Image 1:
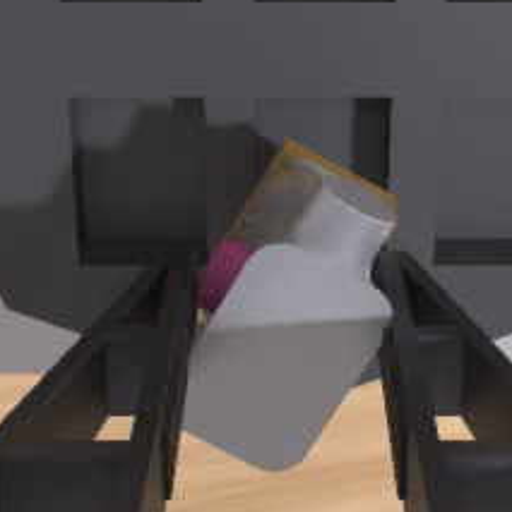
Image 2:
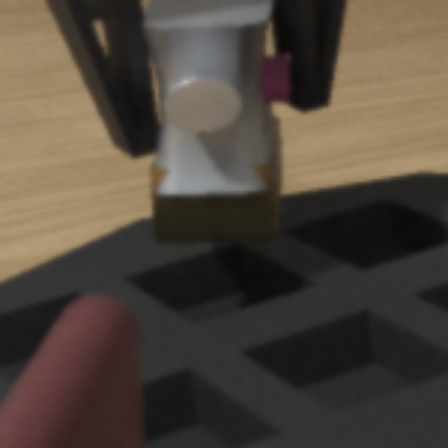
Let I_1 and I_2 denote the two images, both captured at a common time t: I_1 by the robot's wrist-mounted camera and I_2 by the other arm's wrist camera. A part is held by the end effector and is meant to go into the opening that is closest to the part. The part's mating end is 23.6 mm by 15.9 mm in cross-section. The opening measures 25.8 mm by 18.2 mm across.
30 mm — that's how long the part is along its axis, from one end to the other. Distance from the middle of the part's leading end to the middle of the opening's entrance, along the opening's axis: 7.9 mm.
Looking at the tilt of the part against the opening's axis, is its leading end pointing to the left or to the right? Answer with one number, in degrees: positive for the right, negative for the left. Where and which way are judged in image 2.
-5.7
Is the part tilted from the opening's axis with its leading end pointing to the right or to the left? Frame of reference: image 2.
Left
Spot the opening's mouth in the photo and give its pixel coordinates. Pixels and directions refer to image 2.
(217, 281)
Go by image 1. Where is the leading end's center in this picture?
(296, 234)
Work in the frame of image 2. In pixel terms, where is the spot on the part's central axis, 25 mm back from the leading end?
(211, 37)
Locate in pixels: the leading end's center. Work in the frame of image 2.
(221, 214)
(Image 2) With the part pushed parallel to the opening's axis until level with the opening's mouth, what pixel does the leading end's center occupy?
(230, 268)
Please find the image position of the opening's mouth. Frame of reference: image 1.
(321, 183)
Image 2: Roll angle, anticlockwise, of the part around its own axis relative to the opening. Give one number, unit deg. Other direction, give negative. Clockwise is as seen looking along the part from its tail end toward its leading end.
-28.5
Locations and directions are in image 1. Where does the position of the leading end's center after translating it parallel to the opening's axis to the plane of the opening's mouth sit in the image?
(296, 204)
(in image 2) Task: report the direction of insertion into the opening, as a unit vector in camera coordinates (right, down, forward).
[0.13, 0.96, 0.24]
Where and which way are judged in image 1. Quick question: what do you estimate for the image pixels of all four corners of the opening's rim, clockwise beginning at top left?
(254, 97), (391, 97), (385, 265), (255, 265)
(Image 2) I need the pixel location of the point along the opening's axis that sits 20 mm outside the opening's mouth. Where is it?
(194, 141)
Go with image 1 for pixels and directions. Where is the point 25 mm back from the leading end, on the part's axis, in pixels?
(280, 338)
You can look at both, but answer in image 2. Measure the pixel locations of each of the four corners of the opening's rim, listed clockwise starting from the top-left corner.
(121, 278), (238, 242), (319, 284), (194, 324)
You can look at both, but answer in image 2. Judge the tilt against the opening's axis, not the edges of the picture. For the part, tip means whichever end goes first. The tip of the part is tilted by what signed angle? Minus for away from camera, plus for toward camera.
-1.7°
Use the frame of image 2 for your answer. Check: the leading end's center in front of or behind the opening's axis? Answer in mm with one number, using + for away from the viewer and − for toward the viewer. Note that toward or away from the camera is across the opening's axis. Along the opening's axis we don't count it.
4.3
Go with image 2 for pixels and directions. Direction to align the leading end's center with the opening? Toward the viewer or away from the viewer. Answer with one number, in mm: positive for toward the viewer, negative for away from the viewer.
4.3
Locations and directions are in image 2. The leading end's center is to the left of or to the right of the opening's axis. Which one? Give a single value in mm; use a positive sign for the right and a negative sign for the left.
2.0
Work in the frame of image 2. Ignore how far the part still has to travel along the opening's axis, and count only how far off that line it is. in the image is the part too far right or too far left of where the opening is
too far right
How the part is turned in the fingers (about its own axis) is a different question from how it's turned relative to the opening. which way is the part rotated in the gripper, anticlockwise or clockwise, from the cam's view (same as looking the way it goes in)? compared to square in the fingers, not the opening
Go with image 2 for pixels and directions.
clockwise
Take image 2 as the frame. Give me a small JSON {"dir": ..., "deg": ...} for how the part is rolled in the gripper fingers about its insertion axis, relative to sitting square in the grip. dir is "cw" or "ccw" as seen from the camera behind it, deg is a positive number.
{"dir": "cw", "deg": 28.7}
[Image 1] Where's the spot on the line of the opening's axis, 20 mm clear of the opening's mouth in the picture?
(326, 262)
